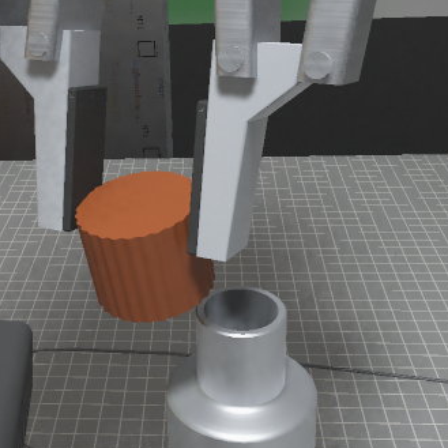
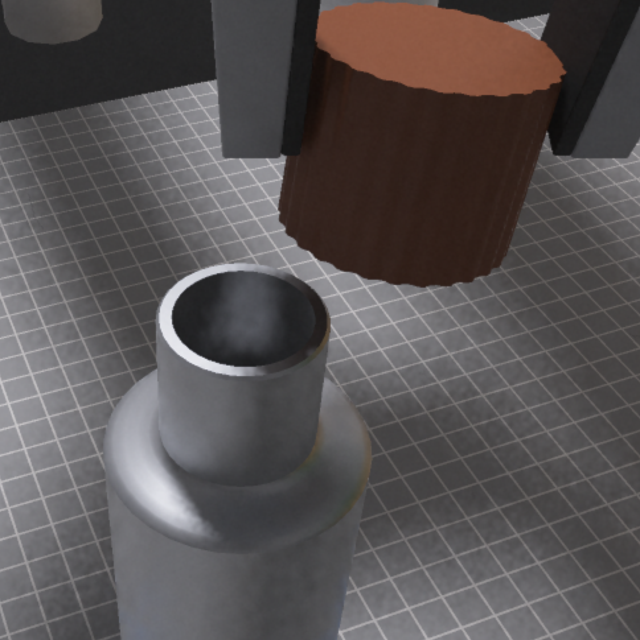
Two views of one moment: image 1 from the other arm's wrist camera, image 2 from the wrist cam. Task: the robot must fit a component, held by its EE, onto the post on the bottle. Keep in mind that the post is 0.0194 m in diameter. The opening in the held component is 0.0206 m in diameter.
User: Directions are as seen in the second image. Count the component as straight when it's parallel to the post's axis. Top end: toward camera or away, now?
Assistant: away
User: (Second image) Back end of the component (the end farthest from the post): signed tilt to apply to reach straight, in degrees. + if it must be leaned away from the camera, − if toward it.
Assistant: -9°
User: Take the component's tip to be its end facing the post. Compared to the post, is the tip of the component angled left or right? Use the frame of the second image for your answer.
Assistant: Left.
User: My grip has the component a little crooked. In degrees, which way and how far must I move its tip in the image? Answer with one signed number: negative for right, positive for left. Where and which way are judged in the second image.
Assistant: -4°
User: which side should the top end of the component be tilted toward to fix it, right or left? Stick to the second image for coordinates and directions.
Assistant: left
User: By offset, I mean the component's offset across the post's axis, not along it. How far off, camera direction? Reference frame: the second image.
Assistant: 10 mm too far from the camera.
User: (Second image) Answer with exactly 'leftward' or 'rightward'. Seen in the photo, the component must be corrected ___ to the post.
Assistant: leftward
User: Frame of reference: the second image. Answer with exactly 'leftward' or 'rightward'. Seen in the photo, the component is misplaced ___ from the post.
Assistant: rightward
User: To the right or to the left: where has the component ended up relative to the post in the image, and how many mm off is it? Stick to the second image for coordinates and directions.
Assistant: To the right, 15 mm
